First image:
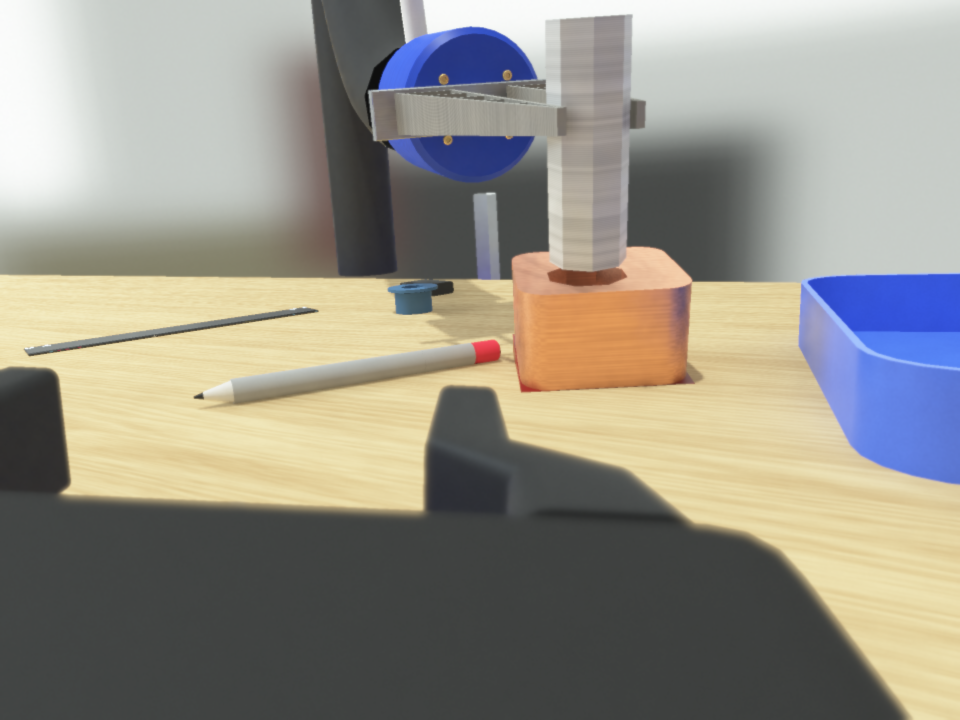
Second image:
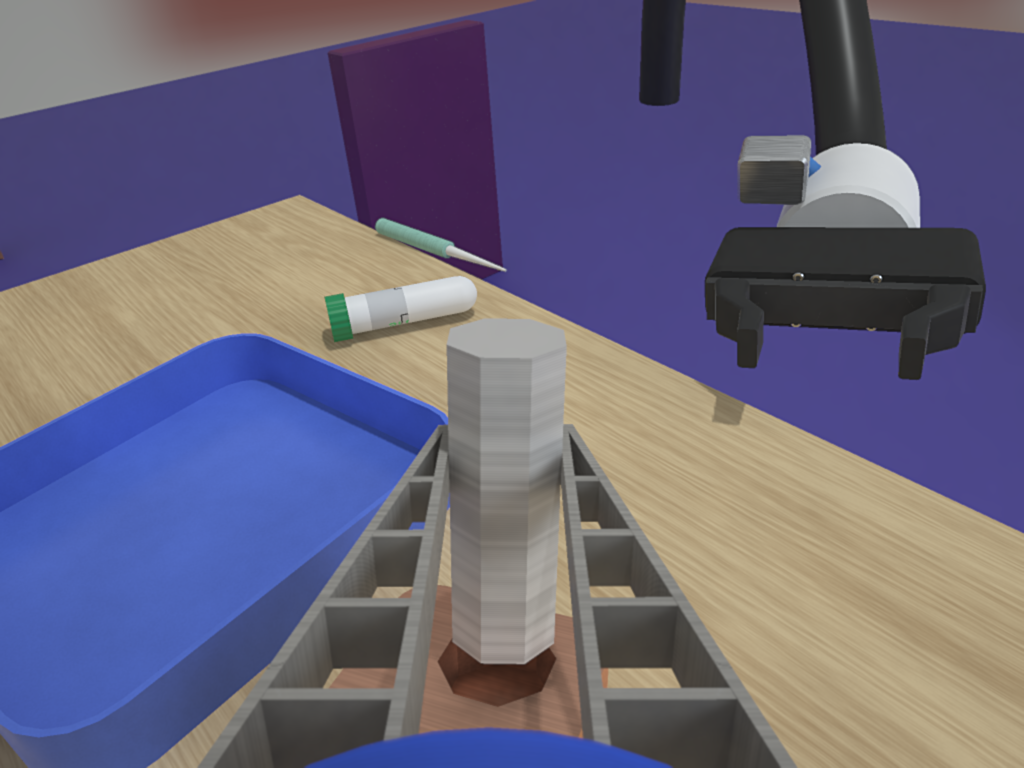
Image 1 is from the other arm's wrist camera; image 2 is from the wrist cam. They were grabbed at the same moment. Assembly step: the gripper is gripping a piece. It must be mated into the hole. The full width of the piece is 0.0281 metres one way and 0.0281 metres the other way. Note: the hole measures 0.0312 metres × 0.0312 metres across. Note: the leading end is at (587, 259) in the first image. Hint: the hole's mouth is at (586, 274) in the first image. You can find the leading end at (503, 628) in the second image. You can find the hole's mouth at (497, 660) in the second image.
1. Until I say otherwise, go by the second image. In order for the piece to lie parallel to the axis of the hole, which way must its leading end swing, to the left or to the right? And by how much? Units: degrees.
Right, 1°
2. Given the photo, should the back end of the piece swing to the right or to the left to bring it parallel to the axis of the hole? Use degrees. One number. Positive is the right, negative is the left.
-1
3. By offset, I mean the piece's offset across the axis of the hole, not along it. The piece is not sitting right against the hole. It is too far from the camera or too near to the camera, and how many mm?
Too far from the camera, by 4.3 mm.
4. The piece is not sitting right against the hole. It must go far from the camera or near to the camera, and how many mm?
Near to the camera, by 4.3 mm.
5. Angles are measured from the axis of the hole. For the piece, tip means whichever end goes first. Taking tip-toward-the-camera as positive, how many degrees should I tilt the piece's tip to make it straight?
-2 degrees
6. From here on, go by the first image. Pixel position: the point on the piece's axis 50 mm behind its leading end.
(588, 129)
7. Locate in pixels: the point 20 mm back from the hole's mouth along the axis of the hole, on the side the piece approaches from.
(586, 226)
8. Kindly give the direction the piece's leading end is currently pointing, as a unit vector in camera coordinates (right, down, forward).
[0.06, 0.90, 0.42]
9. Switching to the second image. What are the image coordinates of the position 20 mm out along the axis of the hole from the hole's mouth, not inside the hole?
(495, 604)
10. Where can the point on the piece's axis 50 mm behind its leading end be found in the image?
(505, 473)
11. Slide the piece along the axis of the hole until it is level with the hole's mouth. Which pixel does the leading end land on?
(503, 648)
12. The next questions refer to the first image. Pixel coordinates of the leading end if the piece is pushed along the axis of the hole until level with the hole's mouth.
(587, 278)
